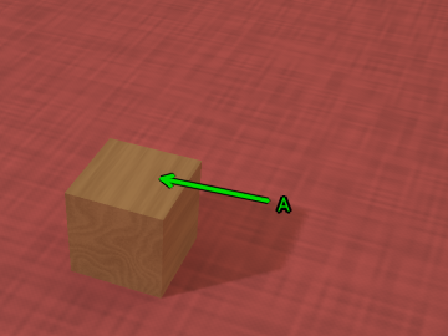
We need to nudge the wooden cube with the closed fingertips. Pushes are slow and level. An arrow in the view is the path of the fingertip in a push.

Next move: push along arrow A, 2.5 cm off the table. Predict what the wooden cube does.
It slides, and turns counterclockwise by about 25° (seen from above).
